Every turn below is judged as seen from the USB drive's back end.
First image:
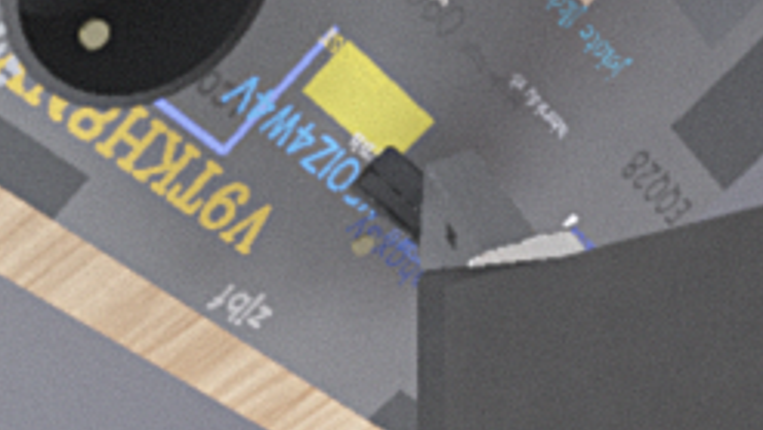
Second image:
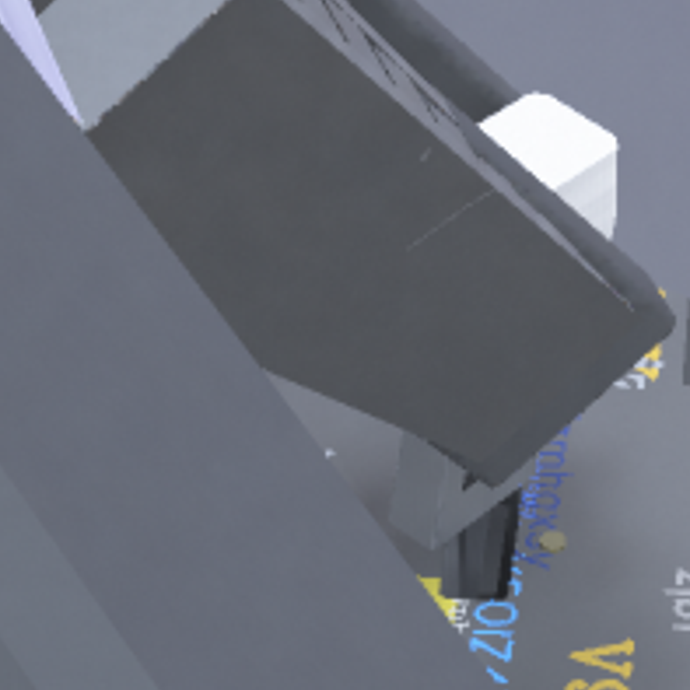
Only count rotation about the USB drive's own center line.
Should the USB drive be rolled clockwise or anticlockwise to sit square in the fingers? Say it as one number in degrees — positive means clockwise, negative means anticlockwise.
+31
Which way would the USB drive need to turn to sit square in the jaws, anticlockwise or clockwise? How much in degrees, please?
clockwise, 31°
